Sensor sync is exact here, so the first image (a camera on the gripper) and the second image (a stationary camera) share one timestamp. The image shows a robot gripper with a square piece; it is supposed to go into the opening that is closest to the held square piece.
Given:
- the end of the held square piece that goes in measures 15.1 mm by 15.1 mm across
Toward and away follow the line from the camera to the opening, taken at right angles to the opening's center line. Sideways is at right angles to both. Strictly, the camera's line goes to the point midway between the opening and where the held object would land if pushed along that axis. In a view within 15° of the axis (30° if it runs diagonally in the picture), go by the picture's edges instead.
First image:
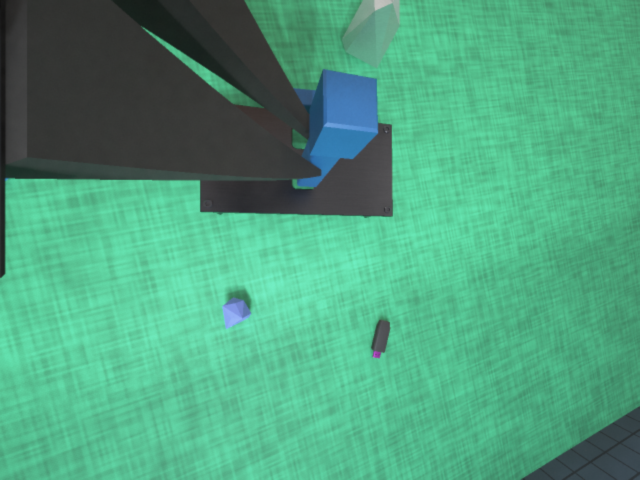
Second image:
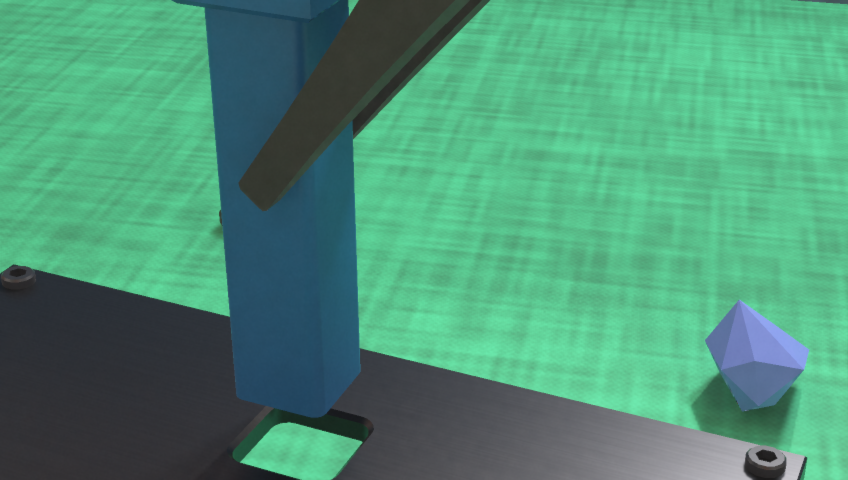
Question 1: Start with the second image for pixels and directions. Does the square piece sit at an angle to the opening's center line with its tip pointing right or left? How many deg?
Right, 1°

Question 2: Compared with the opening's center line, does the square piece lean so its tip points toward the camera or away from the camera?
Away

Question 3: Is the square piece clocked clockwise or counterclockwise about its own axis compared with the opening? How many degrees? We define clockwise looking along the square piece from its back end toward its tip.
0°

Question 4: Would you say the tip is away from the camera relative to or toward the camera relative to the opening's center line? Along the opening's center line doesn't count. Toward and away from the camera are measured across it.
Away

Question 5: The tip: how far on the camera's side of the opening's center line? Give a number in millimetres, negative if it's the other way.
-2

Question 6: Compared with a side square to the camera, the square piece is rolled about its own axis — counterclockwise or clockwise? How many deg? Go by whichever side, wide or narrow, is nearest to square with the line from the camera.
Clockwise, 29°
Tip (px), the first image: [307, 176]
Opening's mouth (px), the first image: [303, 177]
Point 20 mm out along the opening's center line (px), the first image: [308, 169]
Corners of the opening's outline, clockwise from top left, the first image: [292, 165], [314, 167], [314, 189], [292, 188]
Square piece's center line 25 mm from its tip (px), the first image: [314, 164]
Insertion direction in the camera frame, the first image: [-0.24, 0.02, 0.97]
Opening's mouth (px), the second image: [301, 438]
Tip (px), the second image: [299, 381]
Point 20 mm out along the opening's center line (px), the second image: [298, 327]
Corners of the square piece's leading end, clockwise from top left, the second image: [279, 346], [364, 367], [320, 419], [231, 397]
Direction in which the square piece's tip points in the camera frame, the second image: [0.01, 0.87, 0.48]
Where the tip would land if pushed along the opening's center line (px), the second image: [300, 431]
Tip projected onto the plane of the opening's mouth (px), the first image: [305, 179]
